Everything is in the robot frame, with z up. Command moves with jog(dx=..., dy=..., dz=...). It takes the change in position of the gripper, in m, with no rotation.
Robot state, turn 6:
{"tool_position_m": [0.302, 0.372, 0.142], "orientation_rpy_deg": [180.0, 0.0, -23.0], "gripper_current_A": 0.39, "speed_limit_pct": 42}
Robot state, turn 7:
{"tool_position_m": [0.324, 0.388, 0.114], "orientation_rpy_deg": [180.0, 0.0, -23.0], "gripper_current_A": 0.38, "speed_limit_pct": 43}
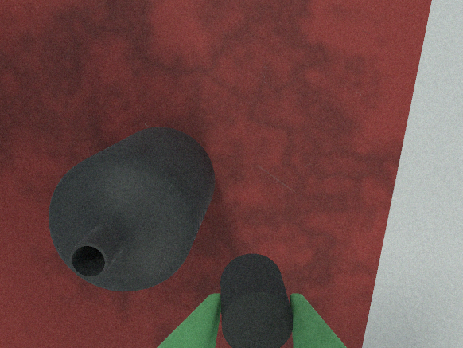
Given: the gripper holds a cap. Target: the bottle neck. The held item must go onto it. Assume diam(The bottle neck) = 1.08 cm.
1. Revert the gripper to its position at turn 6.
jog(dx=-0.022, dy=-0.016, dz=0.028)
